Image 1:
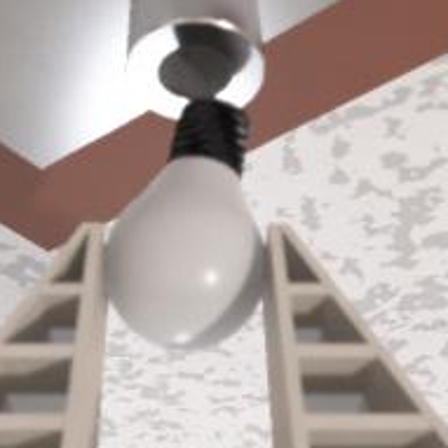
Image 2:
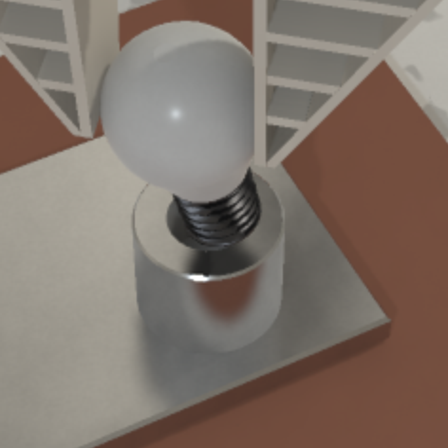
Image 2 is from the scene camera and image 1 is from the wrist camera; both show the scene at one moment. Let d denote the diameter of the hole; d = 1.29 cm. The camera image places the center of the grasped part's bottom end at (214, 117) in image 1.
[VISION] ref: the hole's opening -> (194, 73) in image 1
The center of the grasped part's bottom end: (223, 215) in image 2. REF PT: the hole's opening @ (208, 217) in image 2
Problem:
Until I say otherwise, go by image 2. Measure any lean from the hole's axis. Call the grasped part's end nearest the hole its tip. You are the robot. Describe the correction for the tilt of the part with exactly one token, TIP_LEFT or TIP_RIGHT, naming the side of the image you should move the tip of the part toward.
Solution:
TIP_LEFT

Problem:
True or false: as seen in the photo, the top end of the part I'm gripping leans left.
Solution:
True

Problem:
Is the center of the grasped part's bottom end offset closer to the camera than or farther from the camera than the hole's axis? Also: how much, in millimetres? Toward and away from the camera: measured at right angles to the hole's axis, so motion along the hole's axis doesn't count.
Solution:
5 mm closer

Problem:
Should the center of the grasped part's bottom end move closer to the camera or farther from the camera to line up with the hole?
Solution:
Farther

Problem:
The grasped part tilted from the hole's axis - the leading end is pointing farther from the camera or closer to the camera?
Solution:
Farther
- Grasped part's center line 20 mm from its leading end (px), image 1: (192, 226)
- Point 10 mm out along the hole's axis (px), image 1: (195, 118)
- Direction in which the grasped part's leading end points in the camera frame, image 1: [0.19, -0.74, 0.65]
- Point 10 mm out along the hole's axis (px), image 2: (207, 174)
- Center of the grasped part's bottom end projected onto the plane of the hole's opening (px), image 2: (223, 241)
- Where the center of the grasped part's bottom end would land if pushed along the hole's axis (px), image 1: (213, 90)

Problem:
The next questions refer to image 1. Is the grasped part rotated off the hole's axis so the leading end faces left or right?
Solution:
Right
